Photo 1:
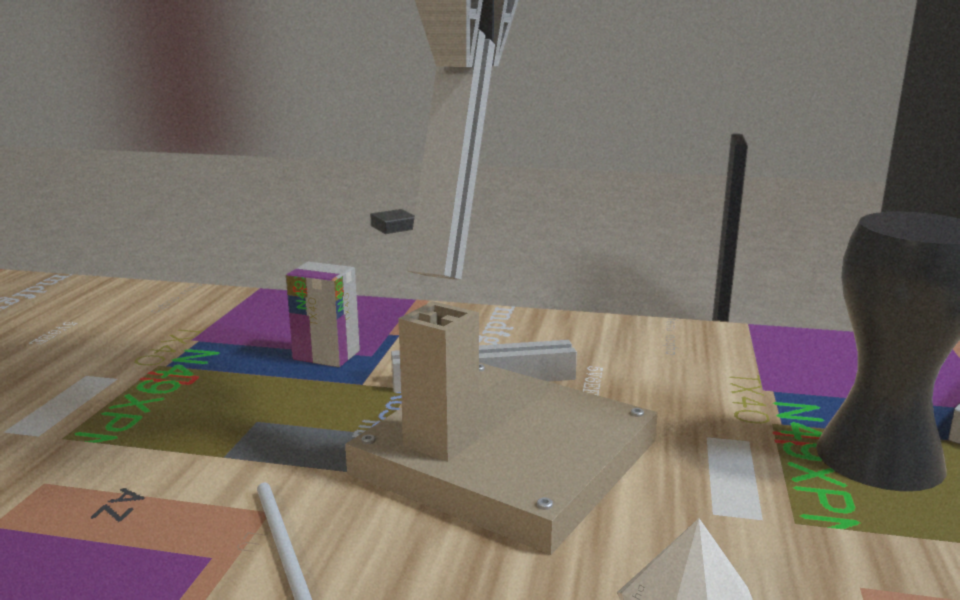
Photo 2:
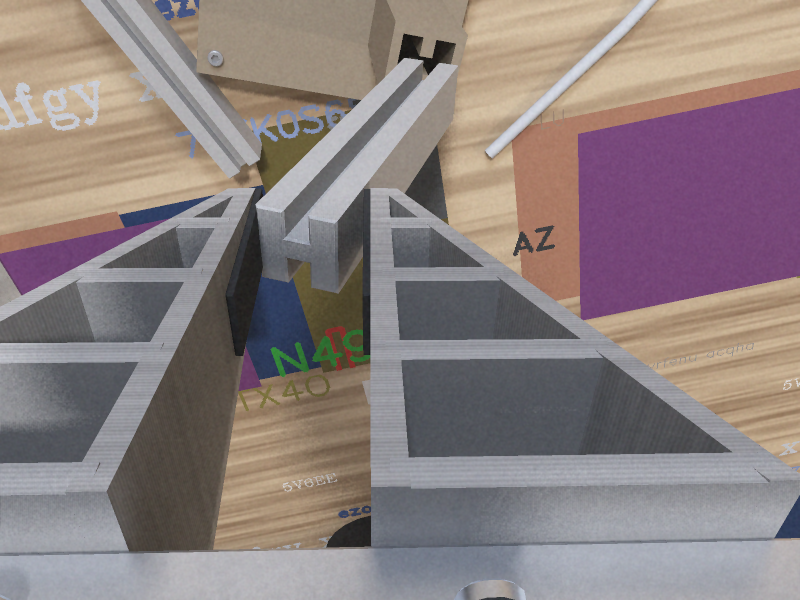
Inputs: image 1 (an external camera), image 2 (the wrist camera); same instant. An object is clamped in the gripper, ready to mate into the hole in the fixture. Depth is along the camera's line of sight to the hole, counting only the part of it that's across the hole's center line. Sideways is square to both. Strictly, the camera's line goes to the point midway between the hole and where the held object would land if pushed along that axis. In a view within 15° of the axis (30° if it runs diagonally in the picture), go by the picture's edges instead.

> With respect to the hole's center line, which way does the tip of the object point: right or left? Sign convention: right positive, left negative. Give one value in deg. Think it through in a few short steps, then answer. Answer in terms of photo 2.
Tip at [429, 88]
50 mm back along its center line: [357, 177]
If it were straight, that would be at [471, 180]
The difference has a component of 101.2 px left
At about 5.61 px/mm, that's 101.2 / 5.61 = 18.0 mm
Its tail end leans asin(18.0 / 50) = 21° that way, so its tip points right
So: 21

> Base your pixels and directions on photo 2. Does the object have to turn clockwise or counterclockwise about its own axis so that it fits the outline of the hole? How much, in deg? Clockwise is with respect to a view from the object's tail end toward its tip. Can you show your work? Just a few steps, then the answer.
Across its tip, its midline runs from [403, 84] to [456, 92]
Matched to the hole, that would run from [404, 80] to [455, 96]
So it's rolled about 9° counterclockwise
So: clockwise, 9°

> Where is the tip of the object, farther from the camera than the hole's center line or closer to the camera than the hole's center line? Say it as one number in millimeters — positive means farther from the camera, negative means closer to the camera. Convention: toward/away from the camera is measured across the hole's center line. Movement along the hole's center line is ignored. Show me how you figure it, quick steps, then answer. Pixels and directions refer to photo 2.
Photo 2: tip at [429, 88], hole at [423, 65]
Photo 1: tip at [434, 276], hole at [438, 315]
Let g be the gap along the axis, d the offset away from photo 2's camera, and s the offset to the right in photo 2
s ≈ -1.0 mm
In photo 2 it looks 5.2 mm out along the axis: 0.32 g + 0.95 d + 0.01 s = 5.2
In photo 1 it looks 12.3 mm out along the axis: 0.93 g - 0.01 d - 0.37 s = 12.3
Solving: g = 12.8 mm, d = 1.2 mm
So: 1.2
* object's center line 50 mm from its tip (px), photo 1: [456, 119]
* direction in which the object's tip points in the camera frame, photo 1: [-0.14, 0.99, -0.02]
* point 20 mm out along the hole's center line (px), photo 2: [436, 92]
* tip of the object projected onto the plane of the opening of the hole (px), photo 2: [422, 72]
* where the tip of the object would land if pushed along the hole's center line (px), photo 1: [435, 314]

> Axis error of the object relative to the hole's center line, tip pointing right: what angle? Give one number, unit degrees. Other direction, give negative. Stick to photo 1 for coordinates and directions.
-9

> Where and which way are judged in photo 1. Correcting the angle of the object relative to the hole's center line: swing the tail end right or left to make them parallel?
left
